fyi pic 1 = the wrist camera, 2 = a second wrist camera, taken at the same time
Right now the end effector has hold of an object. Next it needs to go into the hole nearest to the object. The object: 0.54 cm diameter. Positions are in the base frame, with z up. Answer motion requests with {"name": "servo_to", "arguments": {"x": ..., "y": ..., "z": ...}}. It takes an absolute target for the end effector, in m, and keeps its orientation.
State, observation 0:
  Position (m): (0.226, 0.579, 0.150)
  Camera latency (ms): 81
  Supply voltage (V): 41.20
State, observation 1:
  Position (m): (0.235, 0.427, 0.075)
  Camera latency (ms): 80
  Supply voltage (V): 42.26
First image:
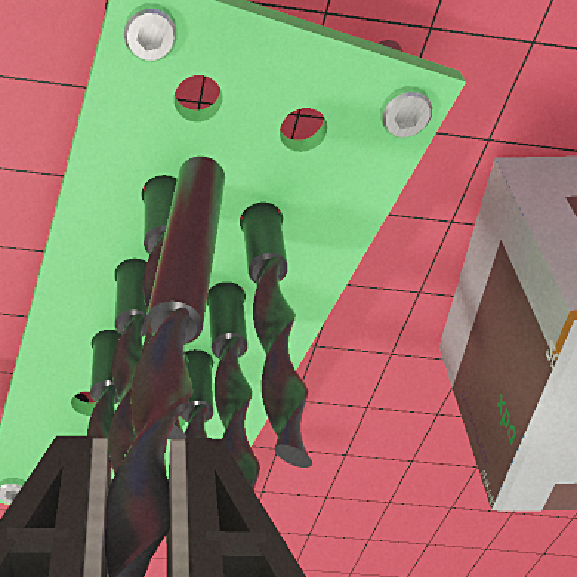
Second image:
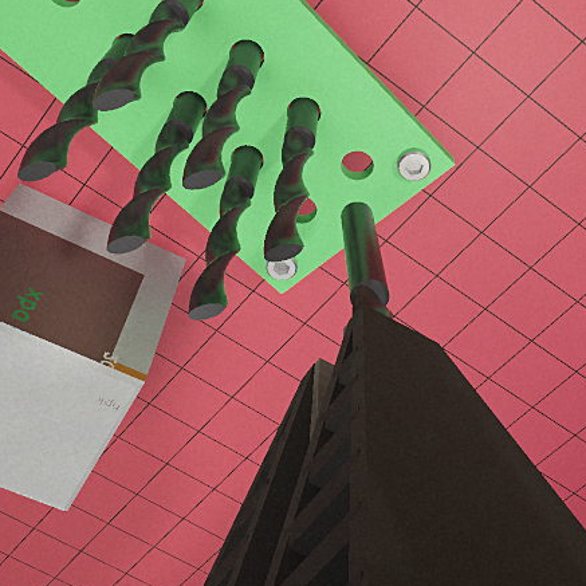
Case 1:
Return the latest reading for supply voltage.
42.26 V
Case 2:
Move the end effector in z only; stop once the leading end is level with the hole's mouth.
{"name": "servo_to", "arguments": {"x": 0.235, "y": 0.427, "z": 0.057}}
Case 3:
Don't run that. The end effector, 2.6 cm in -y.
{"name": "servo_to", "arguments": {"x": 0.235, "y": 0.401, "z": 0.075}}
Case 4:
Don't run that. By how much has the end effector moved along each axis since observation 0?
(0.009, -0.152, -0.075)
